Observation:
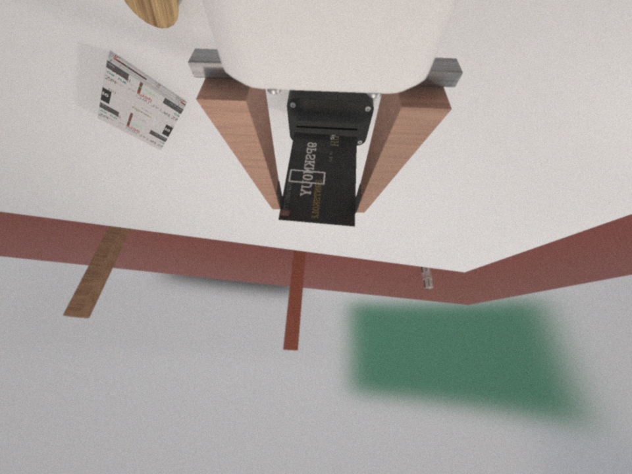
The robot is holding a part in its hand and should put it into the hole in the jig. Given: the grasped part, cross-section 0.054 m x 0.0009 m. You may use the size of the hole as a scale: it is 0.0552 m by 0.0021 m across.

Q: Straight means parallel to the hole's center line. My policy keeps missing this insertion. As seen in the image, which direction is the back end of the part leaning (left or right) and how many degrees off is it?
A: Left, 2 degrees

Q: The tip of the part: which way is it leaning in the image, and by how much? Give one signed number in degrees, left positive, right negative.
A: -2°

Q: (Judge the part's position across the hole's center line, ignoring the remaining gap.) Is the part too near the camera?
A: Yes

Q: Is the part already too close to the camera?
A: Yes
